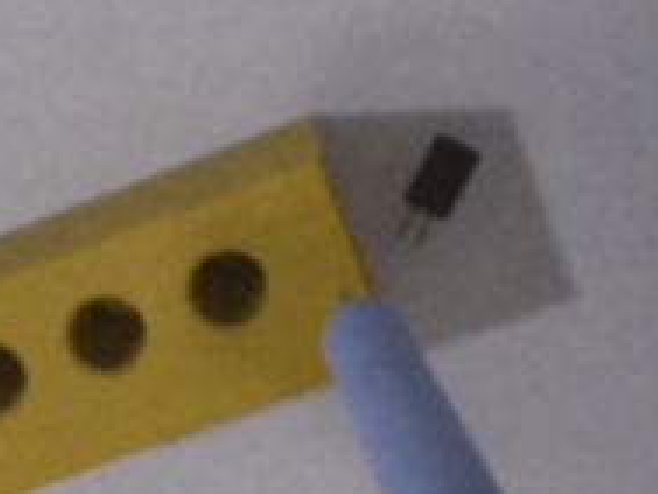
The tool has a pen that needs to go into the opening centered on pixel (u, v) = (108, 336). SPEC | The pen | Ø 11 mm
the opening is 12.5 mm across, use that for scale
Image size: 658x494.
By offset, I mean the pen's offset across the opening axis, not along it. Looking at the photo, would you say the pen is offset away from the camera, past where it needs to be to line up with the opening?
No
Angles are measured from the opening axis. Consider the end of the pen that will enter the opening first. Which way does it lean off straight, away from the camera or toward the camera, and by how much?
Toward the camera, 2°
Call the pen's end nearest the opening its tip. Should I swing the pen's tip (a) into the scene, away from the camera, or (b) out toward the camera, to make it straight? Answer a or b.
a
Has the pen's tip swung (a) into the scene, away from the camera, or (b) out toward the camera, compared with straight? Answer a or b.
b
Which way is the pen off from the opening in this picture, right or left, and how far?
Right, 35.3 mm
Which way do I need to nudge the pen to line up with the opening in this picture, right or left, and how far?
Left, 35.3 mm
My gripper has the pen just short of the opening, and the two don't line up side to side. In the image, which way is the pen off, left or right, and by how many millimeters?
Right, 35.3 mm
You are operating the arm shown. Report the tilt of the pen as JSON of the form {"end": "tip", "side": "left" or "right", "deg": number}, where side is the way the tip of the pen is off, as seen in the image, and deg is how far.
{"end": "tip", "side": "left", "deg": 4}
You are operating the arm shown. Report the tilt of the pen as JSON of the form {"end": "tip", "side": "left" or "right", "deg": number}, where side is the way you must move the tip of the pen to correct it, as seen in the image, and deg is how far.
{"end": "tip", "side": "right", "deg": 4}
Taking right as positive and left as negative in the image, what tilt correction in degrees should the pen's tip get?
4°
